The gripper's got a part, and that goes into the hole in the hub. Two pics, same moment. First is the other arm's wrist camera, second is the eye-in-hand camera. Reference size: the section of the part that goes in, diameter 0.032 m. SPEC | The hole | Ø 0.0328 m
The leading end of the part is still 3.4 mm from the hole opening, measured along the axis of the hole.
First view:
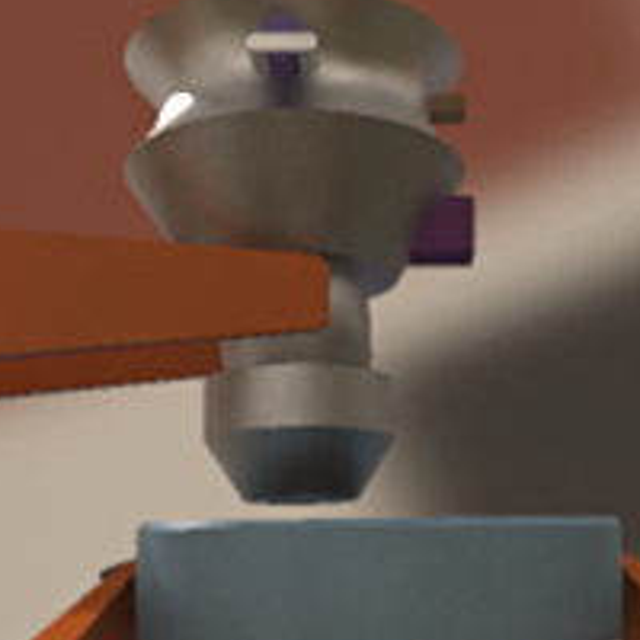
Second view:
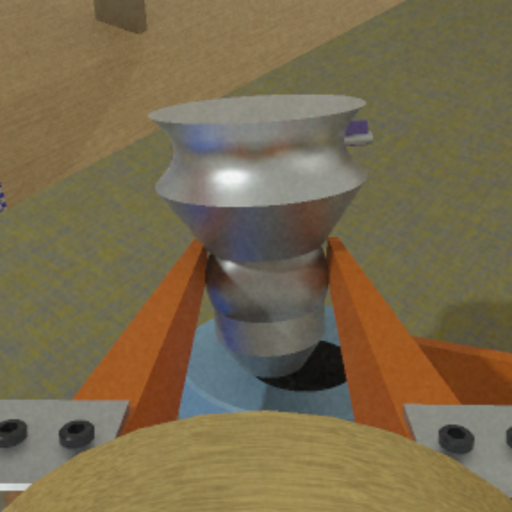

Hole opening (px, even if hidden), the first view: (330, 520)
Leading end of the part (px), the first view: (300, 500)
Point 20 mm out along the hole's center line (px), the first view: (329, 394)
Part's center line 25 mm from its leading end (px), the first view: (298, 352)
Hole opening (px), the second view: (301, 362)
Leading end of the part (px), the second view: (272, 360)
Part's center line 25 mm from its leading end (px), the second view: (267, 280)
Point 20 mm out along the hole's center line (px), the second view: (303, 300)
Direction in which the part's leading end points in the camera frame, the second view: [0.06, 0.97, 0.22]
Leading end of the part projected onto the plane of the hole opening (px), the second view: (272, 371)
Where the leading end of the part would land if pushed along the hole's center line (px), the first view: (300, 521)

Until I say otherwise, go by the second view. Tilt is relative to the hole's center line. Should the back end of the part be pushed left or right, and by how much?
Right, 4°

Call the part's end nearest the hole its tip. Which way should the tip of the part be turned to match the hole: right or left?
Left

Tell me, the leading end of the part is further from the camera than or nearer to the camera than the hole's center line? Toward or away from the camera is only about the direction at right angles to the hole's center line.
Nearer

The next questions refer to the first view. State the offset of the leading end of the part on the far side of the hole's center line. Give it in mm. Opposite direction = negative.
9.2

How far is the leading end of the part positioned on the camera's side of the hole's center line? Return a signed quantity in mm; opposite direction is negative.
-9.2

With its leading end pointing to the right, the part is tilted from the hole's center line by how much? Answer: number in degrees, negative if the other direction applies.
0
